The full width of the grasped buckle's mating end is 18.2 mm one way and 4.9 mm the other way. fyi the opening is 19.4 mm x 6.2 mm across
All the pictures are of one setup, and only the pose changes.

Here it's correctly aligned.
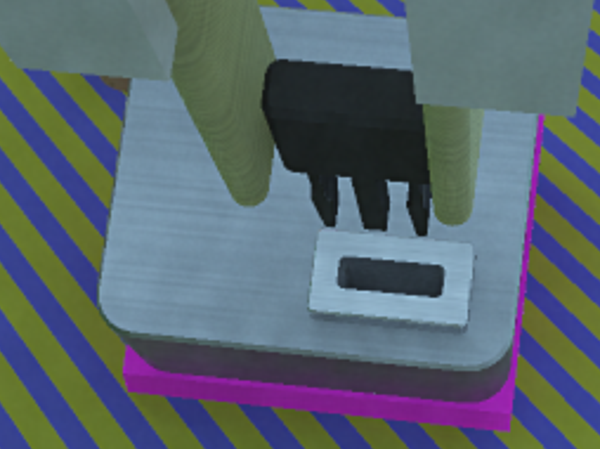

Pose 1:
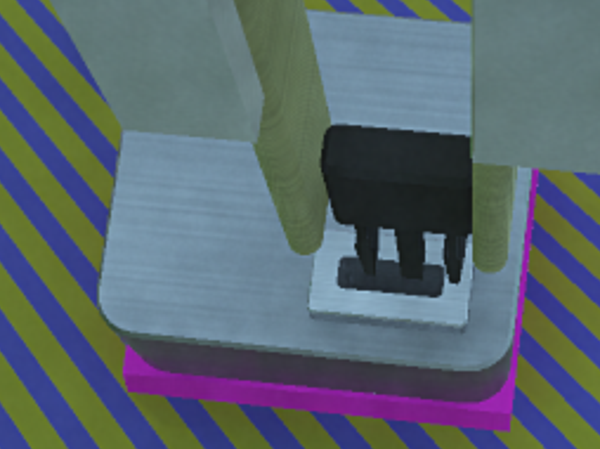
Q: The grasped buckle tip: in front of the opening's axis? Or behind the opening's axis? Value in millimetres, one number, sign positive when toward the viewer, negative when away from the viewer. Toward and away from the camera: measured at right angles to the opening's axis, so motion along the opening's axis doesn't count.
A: 2.6
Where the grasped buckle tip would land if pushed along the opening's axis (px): x=416, y=285

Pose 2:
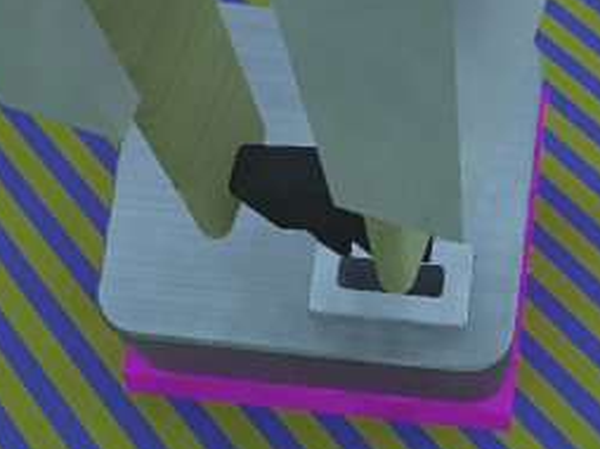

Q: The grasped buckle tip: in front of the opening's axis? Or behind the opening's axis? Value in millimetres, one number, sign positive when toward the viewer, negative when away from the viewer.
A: -2.1
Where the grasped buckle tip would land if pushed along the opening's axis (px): x=391, y=264

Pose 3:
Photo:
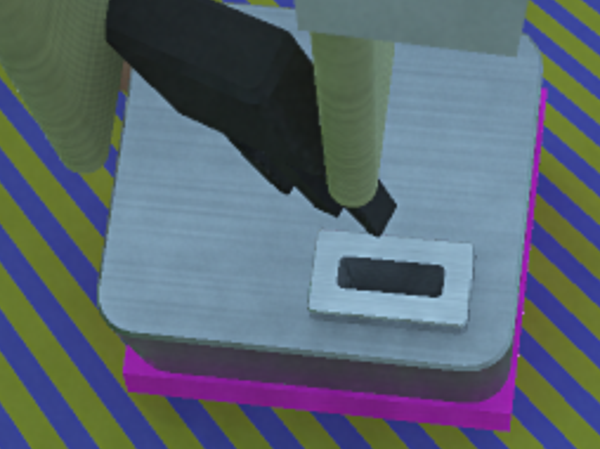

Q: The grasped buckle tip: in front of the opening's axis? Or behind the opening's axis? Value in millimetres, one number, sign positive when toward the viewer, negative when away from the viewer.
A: 9.9
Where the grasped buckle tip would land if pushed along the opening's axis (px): x=377, y=335

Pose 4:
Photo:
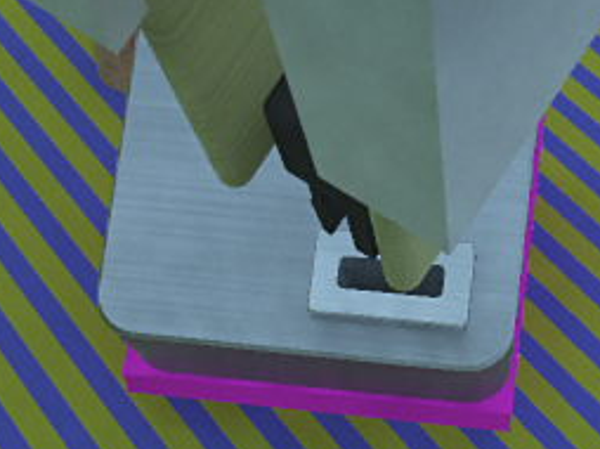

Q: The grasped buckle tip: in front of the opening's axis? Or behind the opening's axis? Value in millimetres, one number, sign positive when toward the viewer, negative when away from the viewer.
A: 3.3
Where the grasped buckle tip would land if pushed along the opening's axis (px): x=386, y=295

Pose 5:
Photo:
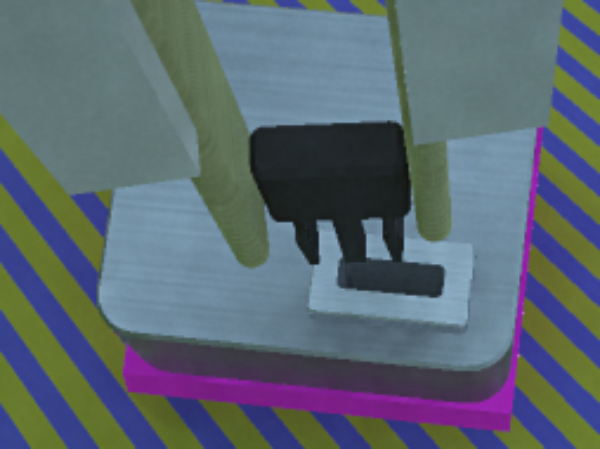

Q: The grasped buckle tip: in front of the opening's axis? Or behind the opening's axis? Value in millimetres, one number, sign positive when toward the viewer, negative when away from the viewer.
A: -3.3
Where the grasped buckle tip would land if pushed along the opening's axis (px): x=360, y=266

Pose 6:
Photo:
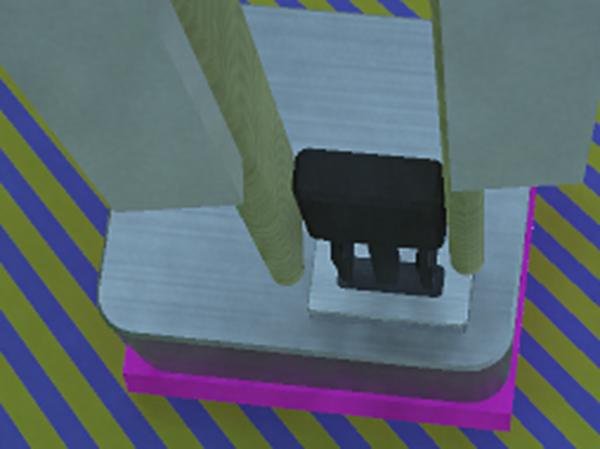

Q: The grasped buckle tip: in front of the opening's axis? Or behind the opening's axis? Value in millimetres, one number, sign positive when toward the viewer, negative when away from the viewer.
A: 0.1
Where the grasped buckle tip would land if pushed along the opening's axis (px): x=390, y=277

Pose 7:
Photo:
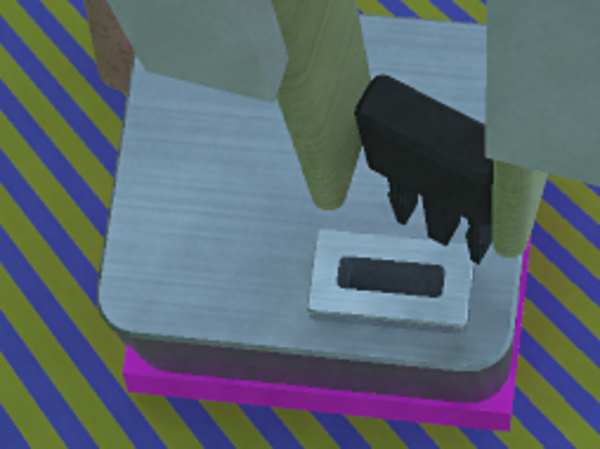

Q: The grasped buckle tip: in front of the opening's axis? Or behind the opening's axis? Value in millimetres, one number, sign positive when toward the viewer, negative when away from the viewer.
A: -2.6
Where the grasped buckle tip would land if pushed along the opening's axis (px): x=446, y=254
